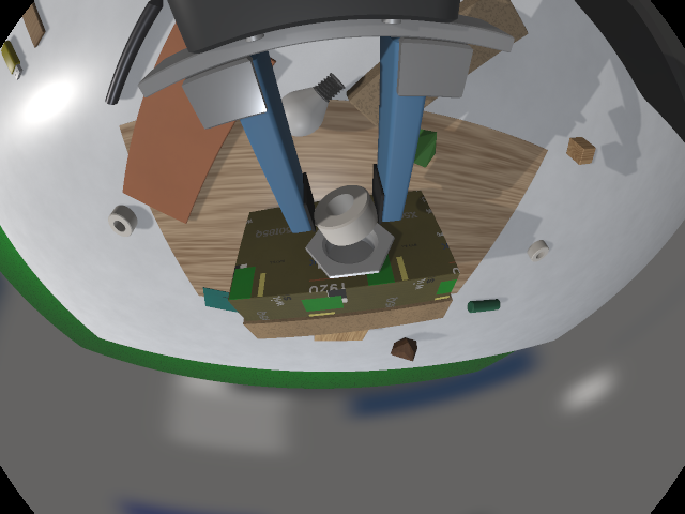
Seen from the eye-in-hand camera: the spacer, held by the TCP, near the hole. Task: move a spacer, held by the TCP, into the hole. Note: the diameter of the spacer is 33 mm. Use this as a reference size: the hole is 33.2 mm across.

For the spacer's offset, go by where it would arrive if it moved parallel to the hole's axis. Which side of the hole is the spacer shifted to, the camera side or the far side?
The camera side, 8.0 mm.
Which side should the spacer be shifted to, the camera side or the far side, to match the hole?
The far side, 8.0 mm.
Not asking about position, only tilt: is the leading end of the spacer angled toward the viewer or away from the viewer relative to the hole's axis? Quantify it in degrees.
away, 1 degree
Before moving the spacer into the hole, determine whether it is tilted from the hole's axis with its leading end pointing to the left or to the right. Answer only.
right
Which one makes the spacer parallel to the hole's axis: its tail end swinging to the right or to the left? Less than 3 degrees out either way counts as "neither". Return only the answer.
right
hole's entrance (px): x=349, y=241
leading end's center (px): x=350, y=222
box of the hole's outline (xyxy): [325, 224, 375, 261]
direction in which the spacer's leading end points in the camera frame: [0.41, 0.56, 0.72]
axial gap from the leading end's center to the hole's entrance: 24.4 mm
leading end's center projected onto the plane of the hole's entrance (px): x=353, y=250
